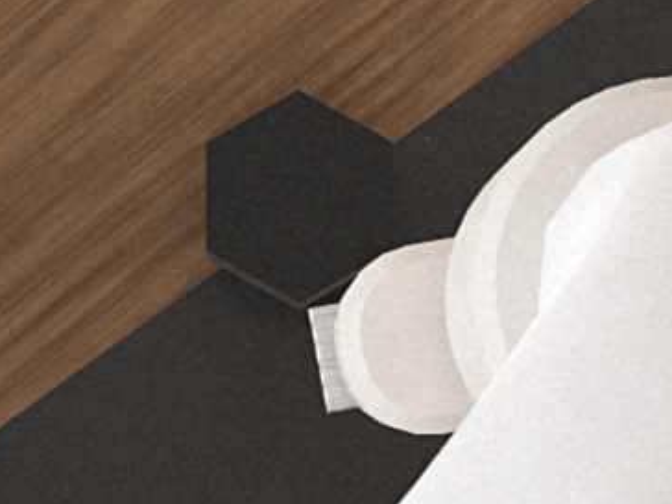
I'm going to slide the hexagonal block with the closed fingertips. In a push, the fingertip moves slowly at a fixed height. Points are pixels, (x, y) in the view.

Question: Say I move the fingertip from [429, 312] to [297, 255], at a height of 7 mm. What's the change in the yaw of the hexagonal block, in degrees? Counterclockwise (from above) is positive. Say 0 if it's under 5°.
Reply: -27
